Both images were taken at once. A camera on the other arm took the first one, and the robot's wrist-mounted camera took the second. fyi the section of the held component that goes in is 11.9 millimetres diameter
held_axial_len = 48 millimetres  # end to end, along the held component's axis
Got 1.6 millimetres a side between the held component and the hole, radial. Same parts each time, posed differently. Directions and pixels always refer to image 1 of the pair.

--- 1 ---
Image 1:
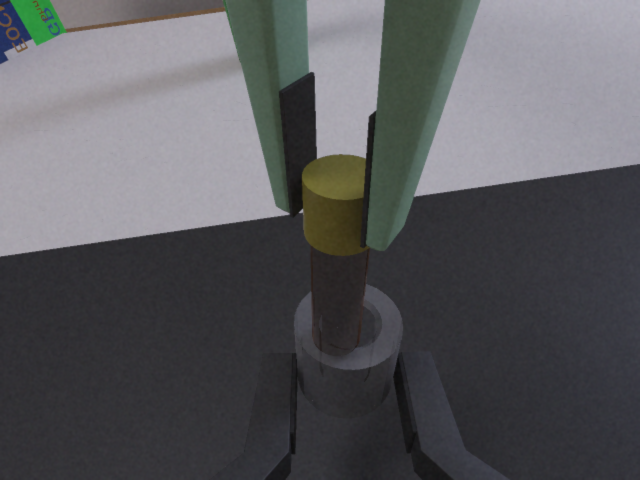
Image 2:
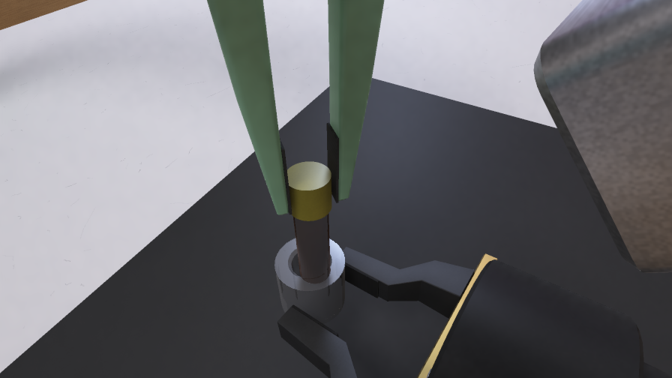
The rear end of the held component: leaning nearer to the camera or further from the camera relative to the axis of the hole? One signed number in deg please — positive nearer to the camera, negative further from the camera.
0
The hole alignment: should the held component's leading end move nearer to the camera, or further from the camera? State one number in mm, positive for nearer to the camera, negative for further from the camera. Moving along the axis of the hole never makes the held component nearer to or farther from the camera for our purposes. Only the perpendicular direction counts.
-6
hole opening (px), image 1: (348, 320)

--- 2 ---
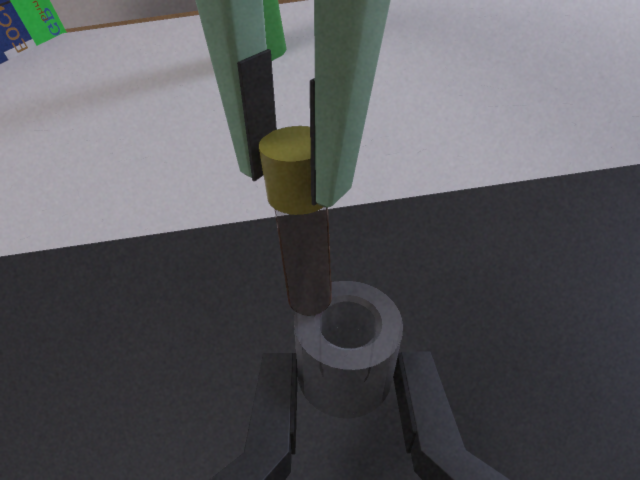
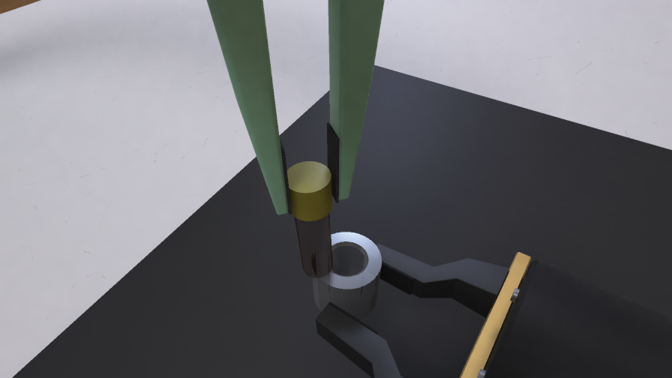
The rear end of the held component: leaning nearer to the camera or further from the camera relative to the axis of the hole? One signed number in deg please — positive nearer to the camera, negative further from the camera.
0
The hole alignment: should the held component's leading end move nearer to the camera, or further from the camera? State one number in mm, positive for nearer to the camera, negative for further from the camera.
6
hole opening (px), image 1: (348, 320)

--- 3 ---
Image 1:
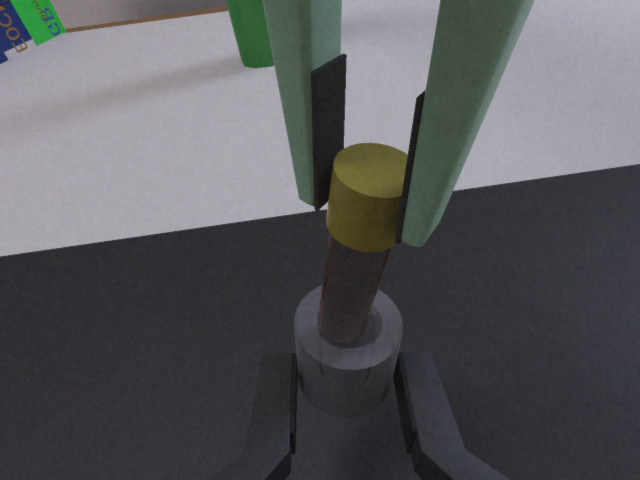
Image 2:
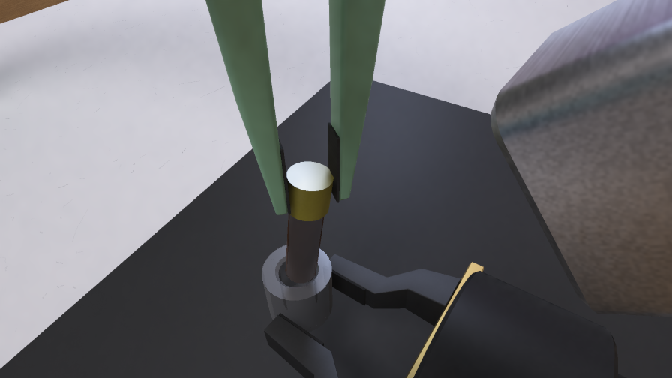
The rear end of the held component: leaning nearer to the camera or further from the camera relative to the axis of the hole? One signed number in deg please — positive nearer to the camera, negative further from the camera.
5
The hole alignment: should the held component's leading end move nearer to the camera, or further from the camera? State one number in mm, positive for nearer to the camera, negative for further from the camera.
-5
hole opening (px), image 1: (348, 320)

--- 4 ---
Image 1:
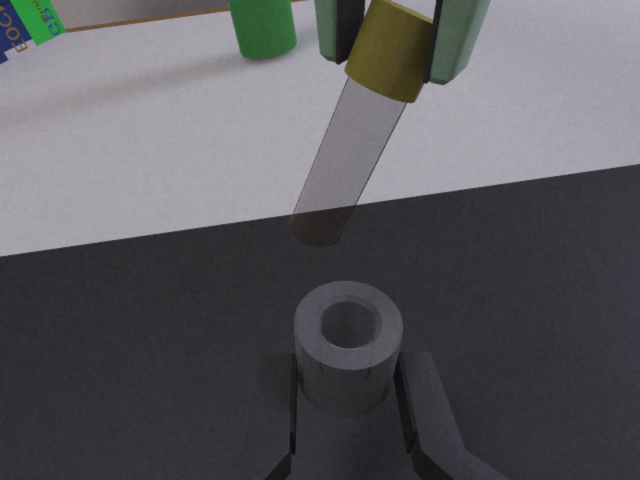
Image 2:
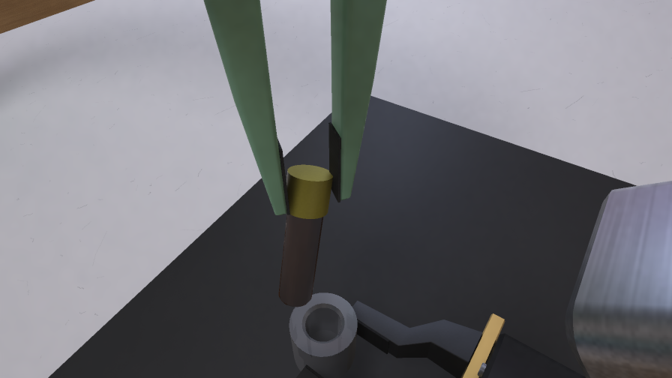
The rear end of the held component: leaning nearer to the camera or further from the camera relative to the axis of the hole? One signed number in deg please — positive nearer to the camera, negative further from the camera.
-7
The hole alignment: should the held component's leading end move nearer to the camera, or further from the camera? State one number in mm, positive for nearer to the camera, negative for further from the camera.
5
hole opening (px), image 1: (348, 320)
